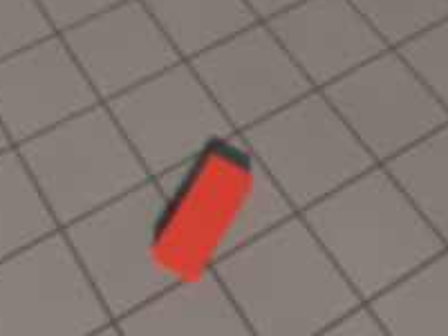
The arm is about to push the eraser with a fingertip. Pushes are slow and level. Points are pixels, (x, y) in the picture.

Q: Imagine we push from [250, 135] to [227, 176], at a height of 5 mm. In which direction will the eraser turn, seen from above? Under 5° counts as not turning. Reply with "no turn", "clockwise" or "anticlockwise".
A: no turn
